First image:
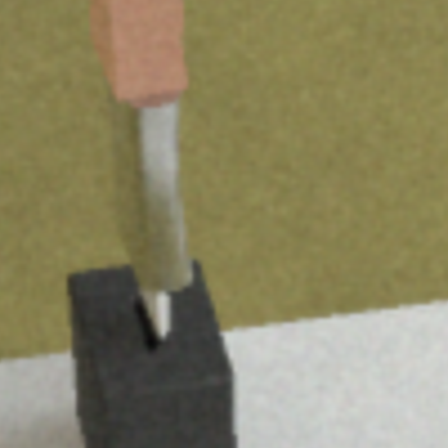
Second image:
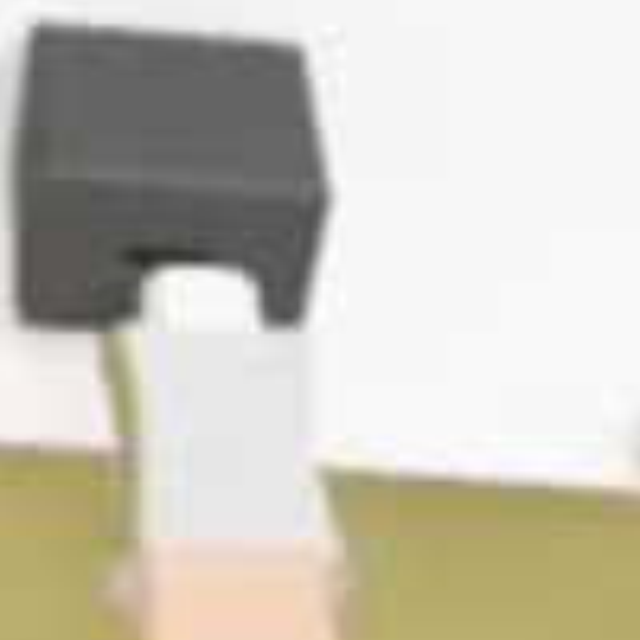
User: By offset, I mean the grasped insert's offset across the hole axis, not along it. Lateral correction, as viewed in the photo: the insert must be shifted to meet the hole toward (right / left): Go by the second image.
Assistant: Left
